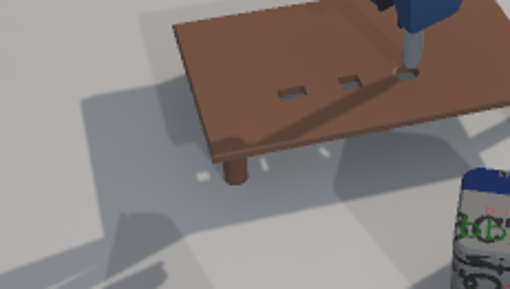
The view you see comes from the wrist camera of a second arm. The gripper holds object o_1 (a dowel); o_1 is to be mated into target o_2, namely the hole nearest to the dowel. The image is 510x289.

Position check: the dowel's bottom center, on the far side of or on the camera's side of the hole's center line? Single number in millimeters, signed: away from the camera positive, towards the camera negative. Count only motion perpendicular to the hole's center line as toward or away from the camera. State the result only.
0
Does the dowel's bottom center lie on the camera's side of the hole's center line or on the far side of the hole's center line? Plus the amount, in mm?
0 mm
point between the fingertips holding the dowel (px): [410, 9]
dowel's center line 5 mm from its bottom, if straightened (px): [411, 45]
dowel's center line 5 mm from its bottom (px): [412, 47]
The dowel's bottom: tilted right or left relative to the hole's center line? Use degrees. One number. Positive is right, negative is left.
-3
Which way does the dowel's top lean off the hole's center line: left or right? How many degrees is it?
right, 3°
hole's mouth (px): [406, 72]
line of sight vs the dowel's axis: 45°
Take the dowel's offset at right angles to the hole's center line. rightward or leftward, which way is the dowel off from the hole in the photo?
rightward
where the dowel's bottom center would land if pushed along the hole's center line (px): [410, 71]
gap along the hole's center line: 2 mm
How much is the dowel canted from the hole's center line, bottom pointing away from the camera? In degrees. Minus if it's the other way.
8
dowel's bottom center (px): [410, 64]
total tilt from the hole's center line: 8°
